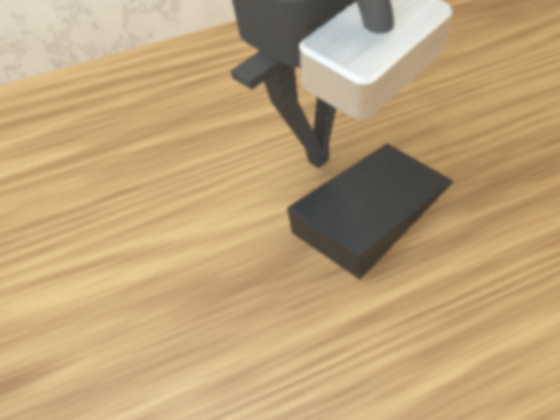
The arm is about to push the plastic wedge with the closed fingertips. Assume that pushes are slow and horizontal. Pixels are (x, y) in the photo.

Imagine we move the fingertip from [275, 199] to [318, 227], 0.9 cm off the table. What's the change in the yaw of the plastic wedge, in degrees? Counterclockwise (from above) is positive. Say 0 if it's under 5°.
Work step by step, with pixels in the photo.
In the photo, it goes mostly right.
The center of mass is at [361, 211].
The push's line passes below the center of mass.
Pushing right, below the center of mass, turns it counterclockwise.
Answer: 15
